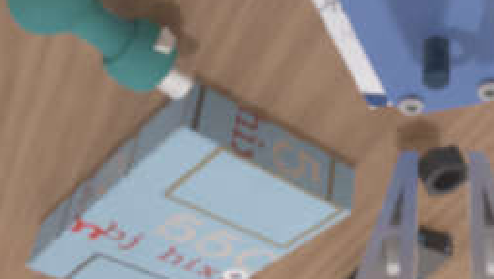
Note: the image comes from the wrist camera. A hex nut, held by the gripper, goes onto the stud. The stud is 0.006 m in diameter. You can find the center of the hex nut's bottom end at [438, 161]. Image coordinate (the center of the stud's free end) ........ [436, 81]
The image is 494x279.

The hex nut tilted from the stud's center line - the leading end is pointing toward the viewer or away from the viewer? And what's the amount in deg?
toward, 1 degree

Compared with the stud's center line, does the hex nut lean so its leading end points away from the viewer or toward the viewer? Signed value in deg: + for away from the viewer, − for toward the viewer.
-1

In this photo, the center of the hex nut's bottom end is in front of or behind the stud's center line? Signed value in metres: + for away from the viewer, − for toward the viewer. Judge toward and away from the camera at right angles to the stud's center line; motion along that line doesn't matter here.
0.007

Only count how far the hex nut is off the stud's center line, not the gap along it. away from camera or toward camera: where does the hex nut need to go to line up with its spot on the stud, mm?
toward camera, 7 mm

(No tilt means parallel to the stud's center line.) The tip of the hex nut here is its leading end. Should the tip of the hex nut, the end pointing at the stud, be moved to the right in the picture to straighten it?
Yes

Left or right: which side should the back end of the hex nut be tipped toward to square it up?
Left

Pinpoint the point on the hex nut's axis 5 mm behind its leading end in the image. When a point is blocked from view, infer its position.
[447, 179]

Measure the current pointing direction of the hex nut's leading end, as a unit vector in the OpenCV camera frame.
[-0.37, -0.76, 0.53]

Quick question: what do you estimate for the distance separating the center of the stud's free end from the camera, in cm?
16.8 cm

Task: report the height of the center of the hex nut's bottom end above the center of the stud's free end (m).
0.015 m

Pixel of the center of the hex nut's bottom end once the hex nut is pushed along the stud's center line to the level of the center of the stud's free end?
[438, 104]

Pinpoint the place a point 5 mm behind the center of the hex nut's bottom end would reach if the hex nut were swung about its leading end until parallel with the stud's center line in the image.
[438, 181]
